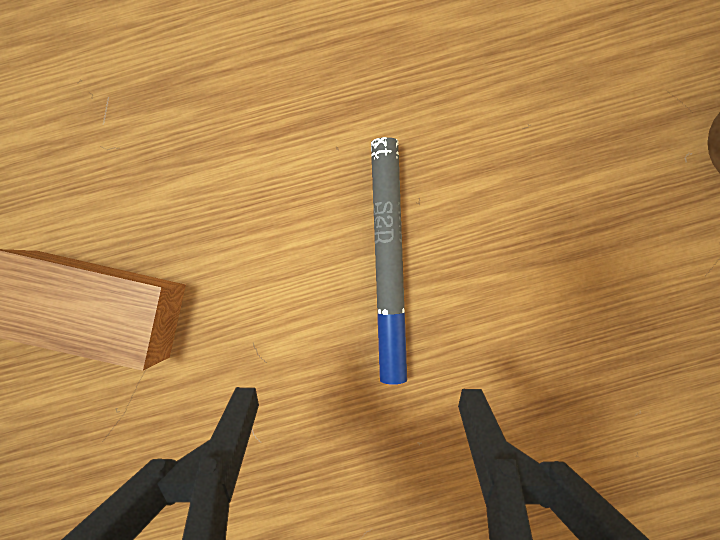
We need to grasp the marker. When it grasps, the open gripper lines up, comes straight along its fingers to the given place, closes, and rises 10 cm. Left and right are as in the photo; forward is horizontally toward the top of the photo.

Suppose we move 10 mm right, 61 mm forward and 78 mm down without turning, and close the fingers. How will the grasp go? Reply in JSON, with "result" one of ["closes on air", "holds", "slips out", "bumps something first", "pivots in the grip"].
{"result": "holds"}

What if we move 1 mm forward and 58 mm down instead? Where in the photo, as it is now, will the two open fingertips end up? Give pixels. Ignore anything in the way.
(288, 354) and (429, 355)

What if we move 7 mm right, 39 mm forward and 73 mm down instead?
(305, 283) and (437, 284)

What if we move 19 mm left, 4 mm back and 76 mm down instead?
(260, 356) and (390, 357)

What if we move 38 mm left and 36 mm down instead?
(198, 368) and (358, 369)
